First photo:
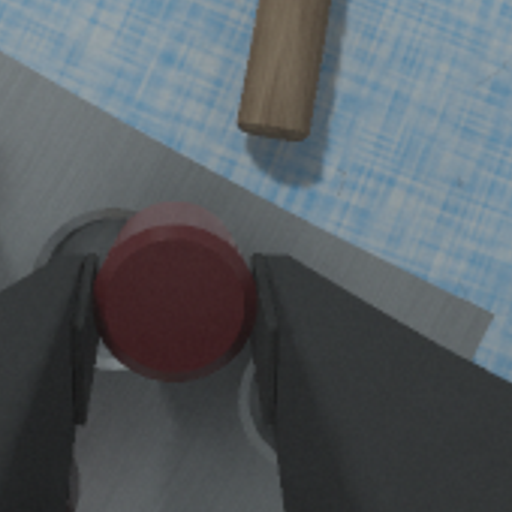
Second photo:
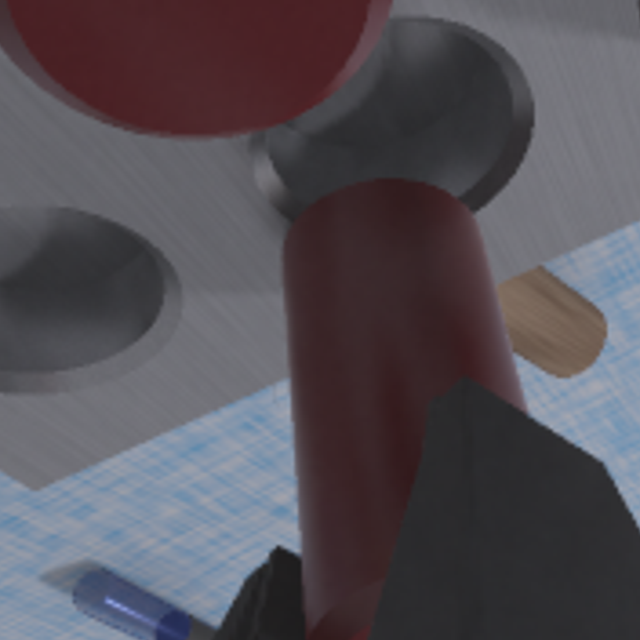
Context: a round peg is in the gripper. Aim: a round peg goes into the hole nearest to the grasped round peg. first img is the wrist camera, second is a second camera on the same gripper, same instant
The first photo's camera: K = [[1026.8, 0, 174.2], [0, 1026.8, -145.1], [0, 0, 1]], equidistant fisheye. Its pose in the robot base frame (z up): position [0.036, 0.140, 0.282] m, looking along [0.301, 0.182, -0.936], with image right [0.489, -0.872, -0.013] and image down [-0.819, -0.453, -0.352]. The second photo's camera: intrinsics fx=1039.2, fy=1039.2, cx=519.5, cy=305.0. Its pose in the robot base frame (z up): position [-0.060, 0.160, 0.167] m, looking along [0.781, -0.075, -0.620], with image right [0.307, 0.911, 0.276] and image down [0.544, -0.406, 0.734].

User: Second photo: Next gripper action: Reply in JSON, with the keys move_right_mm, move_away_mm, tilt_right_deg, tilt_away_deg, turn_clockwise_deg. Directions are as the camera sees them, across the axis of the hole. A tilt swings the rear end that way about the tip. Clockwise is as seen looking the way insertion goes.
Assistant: {"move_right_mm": 5.1, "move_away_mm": -12.3, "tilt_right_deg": 4, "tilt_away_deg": 4, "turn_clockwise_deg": 0}
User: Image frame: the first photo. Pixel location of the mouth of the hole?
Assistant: (113, 289)
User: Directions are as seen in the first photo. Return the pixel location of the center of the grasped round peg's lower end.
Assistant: (174, 260)
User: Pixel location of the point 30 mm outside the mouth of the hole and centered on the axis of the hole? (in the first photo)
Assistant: (100, 300)
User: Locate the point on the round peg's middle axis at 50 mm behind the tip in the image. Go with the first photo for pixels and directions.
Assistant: (174, 304)
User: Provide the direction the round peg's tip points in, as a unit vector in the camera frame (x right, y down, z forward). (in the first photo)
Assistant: [0.00, 0.26, 0.96]
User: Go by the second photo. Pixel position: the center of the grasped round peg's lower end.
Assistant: (382, 245)
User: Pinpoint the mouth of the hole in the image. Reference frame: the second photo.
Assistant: (396, 141)
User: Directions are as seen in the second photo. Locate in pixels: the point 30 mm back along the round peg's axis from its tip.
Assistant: (415, 447)
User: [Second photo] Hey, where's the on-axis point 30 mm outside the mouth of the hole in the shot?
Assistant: (460, 342)
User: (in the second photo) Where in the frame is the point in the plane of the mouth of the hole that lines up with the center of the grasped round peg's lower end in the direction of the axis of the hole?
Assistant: (376, 227)
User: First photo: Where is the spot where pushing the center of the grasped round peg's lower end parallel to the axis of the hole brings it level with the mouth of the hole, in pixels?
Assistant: (174, 260)
